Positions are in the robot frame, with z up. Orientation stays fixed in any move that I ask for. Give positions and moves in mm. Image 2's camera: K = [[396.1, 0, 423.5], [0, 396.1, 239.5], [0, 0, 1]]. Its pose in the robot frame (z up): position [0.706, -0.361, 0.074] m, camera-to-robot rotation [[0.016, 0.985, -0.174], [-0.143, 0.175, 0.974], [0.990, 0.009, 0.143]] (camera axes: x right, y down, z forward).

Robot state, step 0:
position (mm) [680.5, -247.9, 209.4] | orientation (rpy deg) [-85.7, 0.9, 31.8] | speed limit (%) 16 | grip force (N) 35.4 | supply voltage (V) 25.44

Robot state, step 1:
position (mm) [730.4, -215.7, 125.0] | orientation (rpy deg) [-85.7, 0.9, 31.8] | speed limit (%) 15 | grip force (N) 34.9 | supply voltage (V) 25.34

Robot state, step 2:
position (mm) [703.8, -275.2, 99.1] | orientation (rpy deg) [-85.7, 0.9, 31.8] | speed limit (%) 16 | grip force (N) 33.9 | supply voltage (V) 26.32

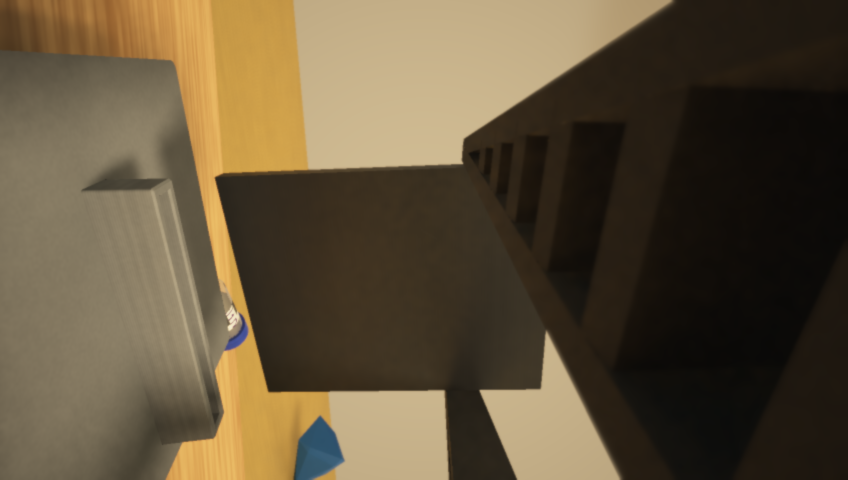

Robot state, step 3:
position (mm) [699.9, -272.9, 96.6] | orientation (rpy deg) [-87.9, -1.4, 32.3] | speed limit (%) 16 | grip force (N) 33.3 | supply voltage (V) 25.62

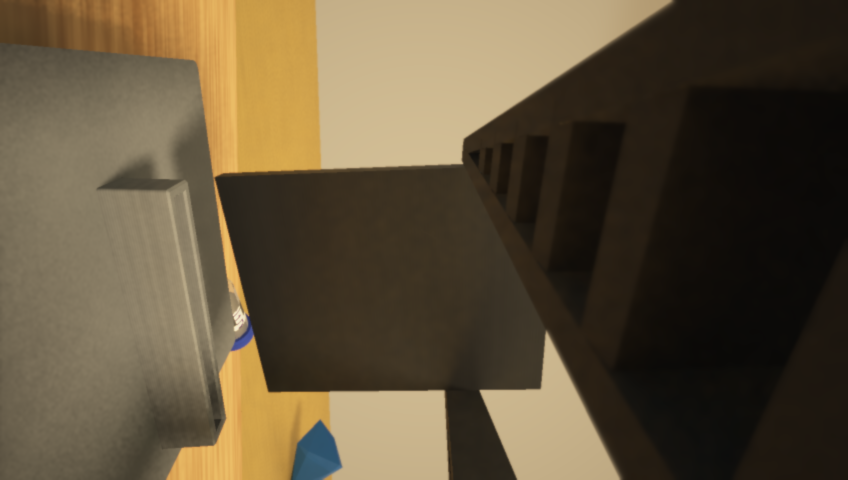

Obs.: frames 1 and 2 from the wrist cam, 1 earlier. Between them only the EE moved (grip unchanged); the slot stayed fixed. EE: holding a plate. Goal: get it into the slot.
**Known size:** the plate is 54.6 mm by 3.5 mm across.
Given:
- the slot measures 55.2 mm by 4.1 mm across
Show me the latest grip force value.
33.3 N
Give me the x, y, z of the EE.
[699.9, -272.9, 96.6]
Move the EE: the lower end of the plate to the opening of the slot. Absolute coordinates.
[706.6, -279.7, 90.2]
